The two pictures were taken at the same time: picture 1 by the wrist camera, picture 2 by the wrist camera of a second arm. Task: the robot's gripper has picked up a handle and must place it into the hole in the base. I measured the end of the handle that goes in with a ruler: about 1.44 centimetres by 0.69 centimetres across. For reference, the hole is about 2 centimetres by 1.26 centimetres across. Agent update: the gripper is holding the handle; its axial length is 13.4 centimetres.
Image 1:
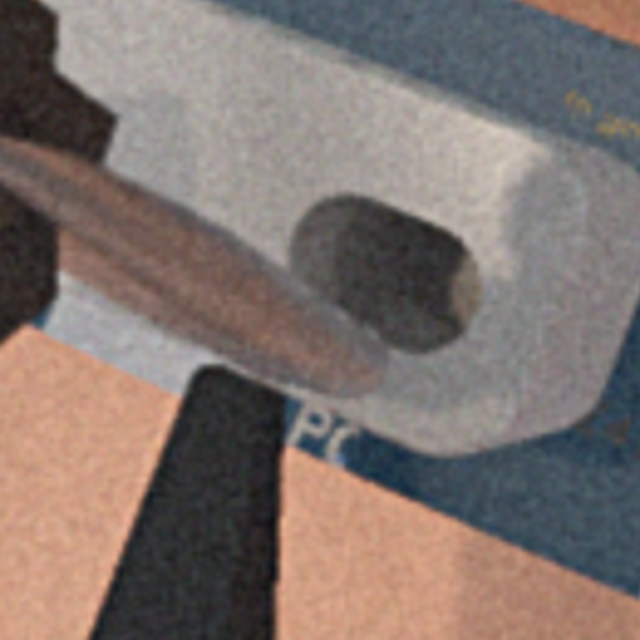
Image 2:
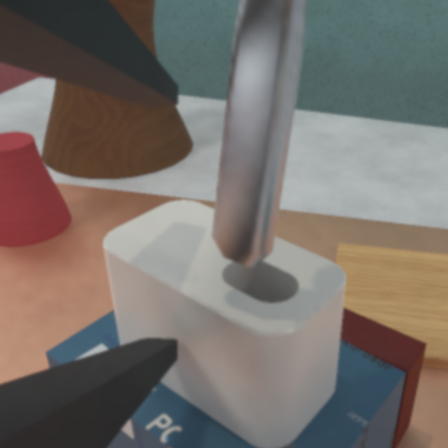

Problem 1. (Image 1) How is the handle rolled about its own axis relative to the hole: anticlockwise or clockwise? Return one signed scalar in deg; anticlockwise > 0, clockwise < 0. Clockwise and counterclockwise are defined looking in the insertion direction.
8
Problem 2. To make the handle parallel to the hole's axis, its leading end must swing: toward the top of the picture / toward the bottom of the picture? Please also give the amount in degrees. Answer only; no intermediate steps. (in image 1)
10° up
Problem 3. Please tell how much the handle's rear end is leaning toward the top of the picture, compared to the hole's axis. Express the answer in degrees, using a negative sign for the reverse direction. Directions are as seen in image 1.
10
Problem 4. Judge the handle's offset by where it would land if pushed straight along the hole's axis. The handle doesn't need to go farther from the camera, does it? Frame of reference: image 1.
No, it doesn't.
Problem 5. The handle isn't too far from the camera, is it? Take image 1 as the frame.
Yes, it is.
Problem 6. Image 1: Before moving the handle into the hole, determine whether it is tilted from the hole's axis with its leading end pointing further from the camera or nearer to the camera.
further
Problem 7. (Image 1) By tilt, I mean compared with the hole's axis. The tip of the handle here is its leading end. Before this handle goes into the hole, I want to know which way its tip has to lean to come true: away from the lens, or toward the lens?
Toward the lens
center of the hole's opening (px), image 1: (382, 273)
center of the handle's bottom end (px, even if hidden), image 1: (323, 359)
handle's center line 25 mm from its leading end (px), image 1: (244, 311)
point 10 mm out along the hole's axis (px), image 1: (348, 272)
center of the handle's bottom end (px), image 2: (239, 258)
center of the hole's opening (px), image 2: (260, 279)
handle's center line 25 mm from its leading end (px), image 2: (254, 148)
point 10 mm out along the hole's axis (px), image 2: (260, 244)
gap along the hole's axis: 11.0 mm
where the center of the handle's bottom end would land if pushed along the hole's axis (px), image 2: (240, 298)
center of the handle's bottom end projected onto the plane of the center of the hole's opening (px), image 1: (362, 356)
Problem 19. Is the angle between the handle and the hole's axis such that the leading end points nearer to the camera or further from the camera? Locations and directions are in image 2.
nearer
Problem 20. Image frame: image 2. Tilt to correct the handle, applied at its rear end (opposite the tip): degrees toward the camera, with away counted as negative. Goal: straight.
8°
